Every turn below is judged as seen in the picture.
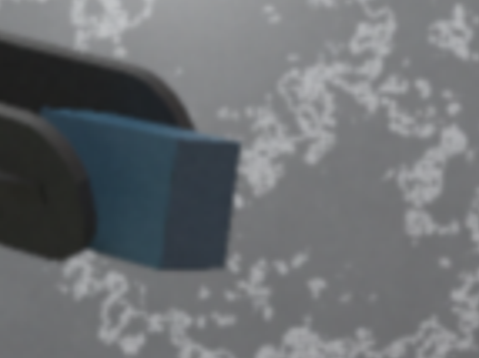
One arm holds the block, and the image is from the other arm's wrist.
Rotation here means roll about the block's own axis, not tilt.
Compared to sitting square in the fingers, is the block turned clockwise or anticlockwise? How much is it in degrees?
24 degrees clockwise
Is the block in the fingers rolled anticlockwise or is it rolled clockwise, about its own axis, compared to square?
Clockwise
